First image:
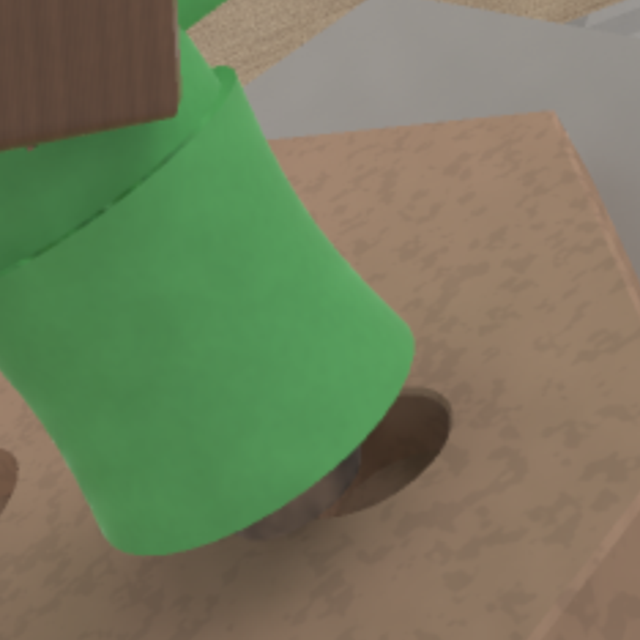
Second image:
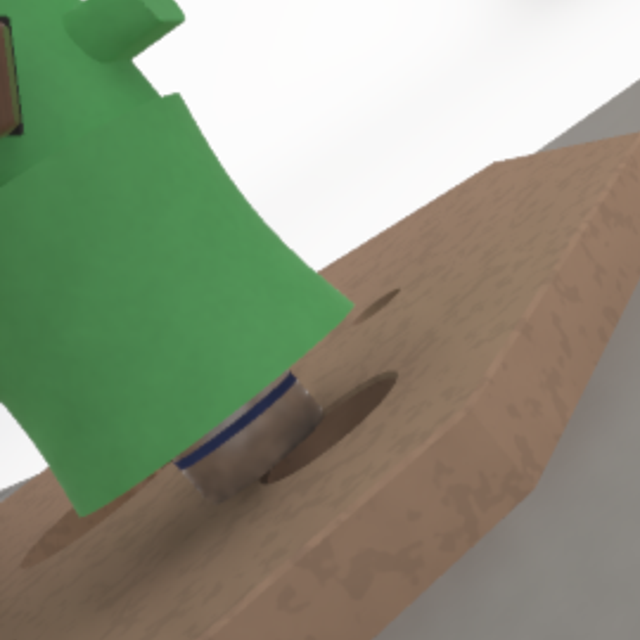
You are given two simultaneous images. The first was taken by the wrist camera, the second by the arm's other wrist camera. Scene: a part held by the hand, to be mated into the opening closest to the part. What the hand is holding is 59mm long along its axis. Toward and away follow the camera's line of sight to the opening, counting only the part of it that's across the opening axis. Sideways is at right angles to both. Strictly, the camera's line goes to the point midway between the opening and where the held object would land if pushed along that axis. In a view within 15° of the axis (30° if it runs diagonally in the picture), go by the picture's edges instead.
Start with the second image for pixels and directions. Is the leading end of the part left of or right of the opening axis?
Left

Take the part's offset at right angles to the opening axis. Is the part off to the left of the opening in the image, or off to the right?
It's off to the left.

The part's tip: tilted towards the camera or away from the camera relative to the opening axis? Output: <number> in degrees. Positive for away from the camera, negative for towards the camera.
-4

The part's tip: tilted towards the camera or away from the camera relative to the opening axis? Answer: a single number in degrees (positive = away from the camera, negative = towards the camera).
-4
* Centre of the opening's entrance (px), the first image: (365, 450)
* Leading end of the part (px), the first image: (296, 488)
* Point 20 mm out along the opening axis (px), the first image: (203, 205)
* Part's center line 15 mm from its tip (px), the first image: (166, 307)
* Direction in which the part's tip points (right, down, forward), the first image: [0.58, 0.79, 0.20]
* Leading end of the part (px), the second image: (270, 458)
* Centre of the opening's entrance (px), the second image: (329, 425)
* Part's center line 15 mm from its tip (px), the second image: (133, 301)
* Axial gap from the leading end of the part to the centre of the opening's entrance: 0.0005 m
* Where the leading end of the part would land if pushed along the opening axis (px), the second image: (274, 463)
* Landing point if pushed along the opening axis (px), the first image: (300, 494)

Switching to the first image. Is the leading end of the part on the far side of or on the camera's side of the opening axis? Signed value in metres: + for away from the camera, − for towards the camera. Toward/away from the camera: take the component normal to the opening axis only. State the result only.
-0.0002
